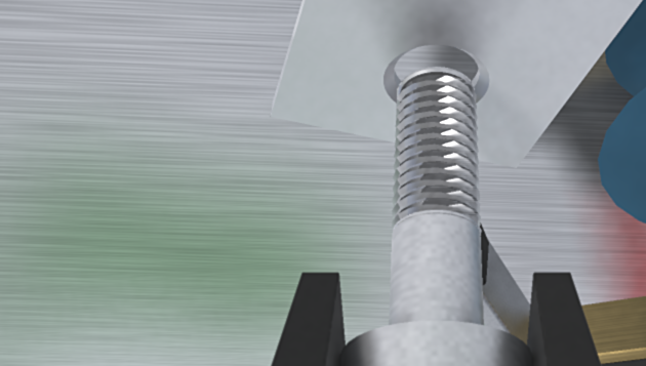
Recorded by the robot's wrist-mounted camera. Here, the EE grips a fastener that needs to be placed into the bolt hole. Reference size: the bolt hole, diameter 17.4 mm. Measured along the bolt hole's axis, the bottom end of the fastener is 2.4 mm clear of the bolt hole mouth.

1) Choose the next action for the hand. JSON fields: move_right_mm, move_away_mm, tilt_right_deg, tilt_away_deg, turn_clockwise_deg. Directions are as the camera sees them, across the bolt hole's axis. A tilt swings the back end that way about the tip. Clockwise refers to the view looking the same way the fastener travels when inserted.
{"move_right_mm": 0.0, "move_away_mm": 0.0, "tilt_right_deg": 0, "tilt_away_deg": 0, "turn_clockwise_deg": 0}
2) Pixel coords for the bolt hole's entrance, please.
(436, 82)
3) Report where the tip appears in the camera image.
(436, 91)
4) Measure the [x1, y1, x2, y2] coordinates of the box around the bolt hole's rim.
[393, 52, 479, 109]
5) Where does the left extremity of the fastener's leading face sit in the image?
(400, 91)
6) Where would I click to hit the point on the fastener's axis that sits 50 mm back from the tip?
(436, 325)
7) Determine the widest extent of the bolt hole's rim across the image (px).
86 px
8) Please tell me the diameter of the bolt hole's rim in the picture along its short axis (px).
57 px
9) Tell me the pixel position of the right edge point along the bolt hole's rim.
(479, 82)
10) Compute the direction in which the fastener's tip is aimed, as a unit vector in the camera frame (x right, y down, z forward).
[0.00, -0.81, 0.59]
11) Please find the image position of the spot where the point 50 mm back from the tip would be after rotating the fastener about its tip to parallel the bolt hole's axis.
(436, 324)
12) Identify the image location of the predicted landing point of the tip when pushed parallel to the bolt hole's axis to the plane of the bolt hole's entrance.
(436, 82)
